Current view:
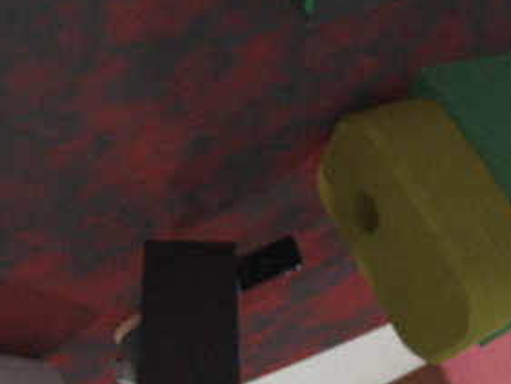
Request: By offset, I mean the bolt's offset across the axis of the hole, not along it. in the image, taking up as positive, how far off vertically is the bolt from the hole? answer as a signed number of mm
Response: -2.8 mm
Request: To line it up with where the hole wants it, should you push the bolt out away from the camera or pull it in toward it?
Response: Pull in
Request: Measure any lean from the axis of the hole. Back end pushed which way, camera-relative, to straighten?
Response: Toward the camera.
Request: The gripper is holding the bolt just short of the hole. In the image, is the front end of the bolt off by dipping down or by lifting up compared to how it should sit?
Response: up
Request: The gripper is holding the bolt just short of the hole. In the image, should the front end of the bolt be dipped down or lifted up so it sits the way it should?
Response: down
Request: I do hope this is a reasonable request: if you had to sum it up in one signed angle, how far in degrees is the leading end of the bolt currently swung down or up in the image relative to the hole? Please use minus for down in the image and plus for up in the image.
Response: +4°
